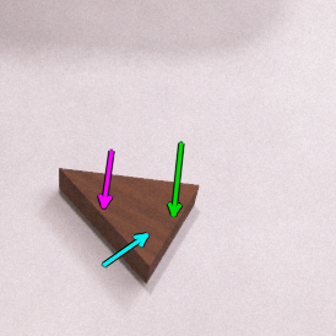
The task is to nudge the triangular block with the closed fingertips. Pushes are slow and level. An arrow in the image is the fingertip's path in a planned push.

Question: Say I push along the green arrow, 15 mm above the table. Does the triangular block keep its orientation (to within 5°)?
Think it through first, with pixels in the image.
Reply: The push goes from [181, 143] to [173, 214].
In the image, it goes mostly down.
The center of mass is at [134, 215].
The push's line passes right of the center of mass.
Pushing down, right of the center of mass, turns it clockwise.
Answer: No
